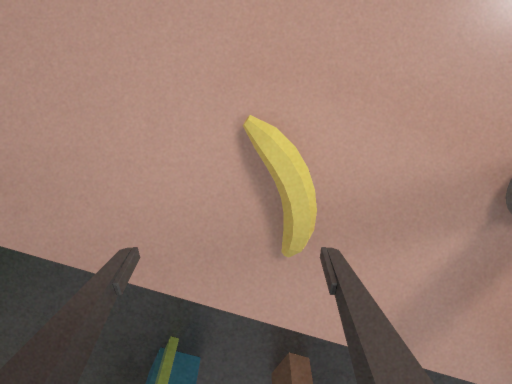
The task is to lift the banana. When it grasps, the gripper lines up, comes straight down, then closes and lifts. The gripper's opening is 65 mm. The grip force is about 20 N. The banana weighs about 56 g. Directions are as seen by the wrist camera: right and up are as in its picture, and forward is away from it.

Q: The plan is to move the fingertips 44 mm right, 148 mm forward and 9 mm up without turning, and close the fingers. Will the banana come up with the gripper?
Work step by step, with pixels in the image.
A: Open fingertips: [258, 206] and [333, 206]
Their height above the table: 9 mm
Way in: clear.
The fingers overlap it by 15 mm from their tips.
Width at the pads: 29 mm
Once gripped, the pads press on it about 10° from head-on.
Weight: about 56 g
Center of mass: [290, 194], 17 mm horizontally from the middle of where it's gripped
The pads can hold that.
Answer: Yes.

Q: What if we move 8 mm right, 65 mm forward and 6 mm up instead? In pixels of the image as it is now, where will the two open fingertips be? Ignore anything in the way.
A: [198, 217] and [309, 217]

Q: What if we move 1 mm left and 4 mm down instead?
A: [137, 264] and [318, 264]

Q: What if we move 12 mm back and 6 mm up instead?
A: [124, 241] and [328, 241]

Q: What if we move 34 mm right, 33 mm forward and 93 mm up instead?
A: [239, 40] and [377, 40]

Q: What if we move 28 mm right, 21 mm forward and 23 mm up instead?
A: [223, 188] and [373, 188]

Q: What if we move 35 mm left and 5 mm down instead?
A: [42, 266] and [222, 266]
